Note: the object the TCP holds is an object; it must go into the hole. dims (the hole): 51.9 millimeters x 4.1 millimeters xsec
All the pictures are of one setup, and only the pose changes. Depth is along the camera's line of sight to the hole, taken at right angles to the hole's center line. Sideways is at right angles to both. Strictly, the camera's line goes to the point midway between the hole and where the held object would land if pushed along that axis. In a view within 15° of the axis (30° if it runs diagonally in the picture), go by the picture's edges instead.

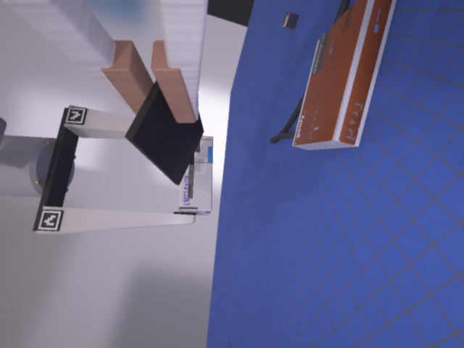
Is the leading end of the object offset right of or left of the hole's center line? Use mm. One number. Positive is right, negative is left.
-1.7
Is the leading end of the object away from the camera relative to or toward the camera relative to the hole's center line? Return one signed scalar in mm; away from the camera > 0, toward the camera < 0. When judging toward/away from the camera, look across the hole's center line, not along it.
6.7
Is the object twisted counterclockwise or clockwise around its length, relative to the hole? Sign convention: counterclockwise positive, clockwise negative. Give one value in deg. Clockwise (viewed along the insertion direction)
-22
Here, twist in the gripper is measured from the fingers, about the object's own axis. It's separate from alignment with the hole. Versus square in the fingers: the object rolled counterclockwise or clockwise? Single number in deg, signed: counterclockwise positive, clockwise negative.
-22

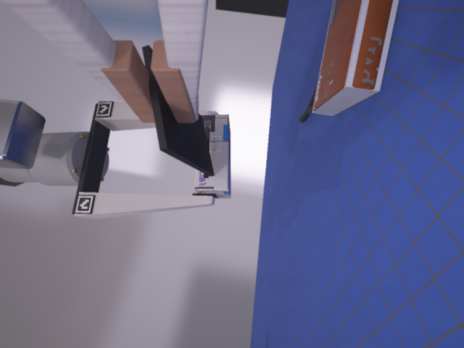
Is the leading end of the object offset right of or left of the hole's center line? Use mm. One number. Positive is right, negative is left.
-0.1
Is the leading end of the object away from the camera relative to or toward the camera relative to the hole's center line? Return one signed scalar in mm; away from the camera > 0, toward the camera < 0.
0.2
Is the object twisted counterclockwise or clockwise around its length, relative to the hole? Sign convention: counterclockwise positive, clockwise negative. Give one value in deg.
12
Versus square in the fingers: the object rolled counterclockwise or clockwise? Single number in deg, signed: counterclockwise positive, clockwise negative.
13

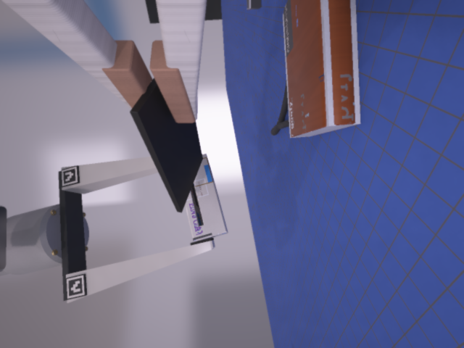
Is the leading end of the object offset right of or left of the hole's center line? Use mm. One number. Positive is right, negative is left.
-1.1
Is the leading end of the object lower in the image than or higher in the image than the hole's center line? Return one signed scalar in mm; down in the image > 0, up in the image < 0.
-7.1
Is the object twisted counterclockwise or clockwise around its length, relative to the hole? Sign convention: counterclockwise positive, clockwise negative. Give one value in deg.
-29
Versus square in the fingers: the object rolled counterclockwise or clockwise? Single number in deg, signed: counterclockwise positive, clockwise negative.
-13

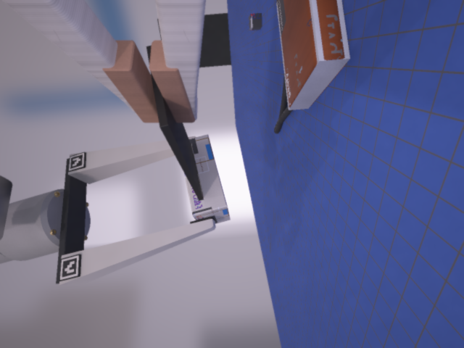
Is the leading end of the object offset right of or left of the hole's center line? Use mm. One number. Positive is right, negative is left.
0.0
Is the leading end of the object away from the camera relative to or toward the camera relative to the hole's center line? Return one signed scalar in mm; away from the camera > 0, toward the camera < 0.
0.2
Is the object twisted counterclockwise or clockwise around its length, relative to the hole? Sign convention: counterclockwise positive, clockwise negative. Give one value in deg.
0
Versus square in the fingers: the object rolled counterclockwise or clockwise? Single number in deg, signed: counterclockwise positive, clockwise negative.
15

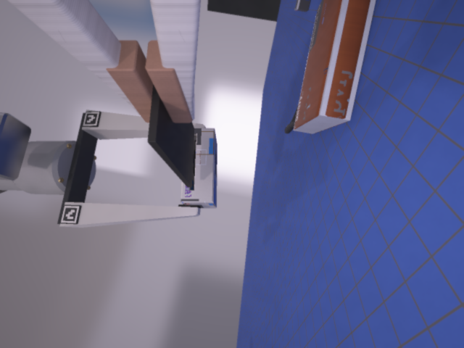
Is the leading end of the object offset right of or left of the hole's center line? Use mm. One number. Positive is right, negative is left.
0.0
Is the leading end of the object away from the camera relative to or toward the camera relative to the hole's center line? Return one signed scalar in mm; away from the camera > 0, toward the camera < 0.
0.0
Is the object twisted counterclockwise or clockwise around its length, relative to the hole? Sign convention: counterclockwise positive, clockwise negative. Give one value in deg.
0
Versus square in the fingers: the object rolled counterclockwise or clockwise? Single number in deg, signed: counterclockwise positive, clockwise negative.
0

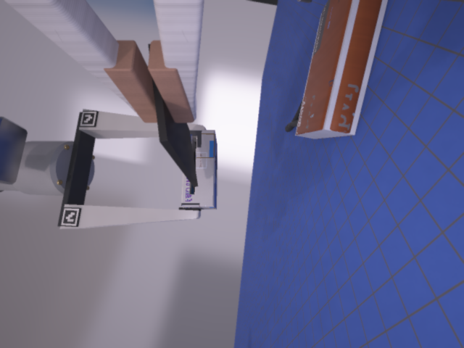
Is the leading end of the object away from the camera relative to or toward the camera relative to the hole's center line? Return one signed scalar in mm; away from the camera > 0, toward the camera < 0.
3.5
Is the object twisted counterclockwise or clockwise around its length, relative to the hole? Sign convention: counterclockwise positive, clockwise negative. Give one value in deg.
11
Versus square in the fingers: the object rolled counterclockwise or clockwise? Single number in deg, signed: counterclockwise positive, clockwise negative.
11

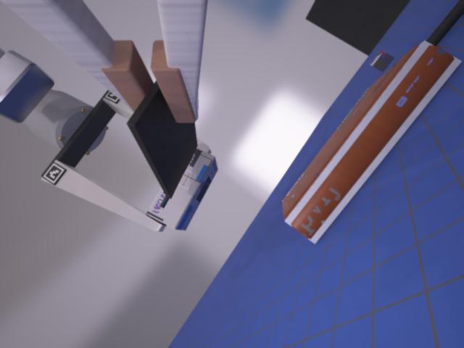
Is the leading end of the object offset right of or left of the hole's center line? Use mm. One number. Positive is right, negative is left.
5.7
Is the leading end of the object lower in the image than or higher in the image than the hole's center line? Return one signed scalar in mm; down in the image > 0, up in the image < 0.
-6.1
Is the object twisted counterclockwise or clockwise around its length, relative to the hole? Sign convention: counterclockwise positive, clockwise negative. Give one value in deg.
7
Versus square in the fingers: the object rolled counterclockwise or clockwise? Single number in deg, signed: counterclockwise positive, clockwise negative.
-20

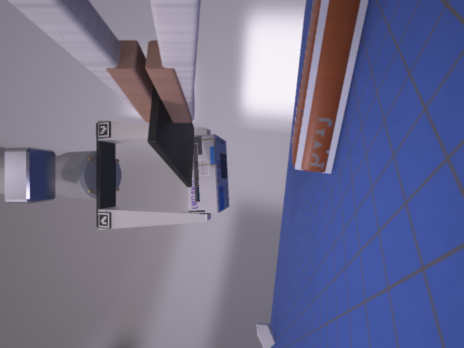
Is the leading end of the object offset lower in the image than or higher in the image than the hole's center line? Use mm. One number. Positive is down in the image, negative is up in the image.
-12.3
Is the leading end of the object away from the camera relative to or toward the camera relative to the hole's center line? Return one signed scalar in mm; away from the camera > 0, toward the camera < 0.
1.8
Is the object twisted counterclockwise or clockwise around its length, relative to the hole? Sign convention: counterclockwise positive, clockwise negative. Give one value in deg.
-1
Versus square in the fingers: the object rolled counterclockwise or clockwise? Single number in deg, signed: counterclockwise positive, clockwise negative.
0
